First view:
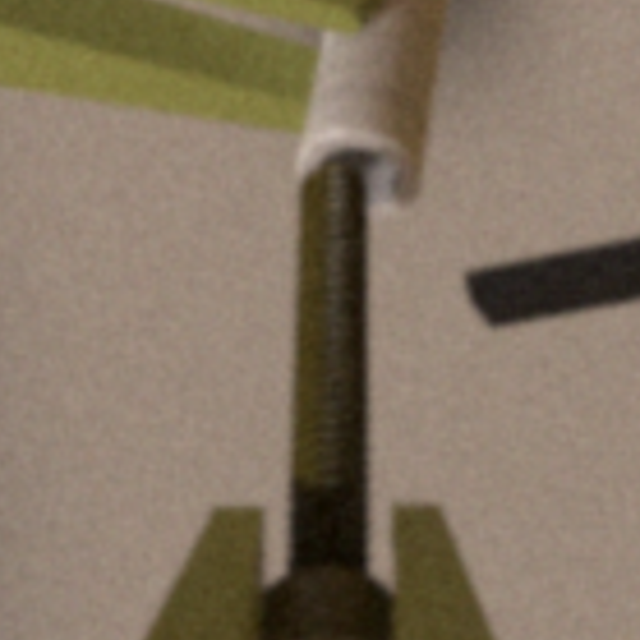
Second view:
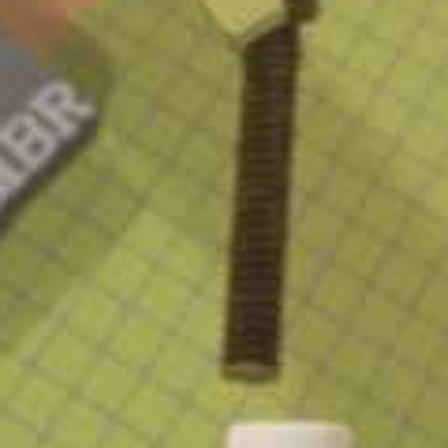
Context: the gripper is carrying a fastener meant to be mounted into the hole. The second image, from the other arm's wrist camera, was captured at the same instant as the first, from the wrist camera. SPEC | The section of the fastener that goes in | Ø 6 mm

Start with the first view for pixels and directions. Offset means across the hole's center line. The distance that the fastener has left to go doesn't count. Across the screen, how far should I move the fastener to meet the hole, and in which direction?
2 mm to the right
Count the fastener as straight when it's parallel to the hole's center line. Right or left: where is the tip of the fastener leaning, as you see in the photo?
left
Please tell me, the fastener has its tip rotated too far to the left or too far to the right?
Too far to the left.
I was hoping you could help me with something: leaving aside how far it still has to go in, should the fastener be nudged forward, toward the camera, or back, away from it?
back
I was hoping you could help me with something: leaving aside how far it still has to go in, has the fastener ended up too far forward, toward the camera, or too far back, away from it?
forward
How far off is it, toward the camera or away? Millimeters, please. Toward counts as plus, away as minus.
+3 mm
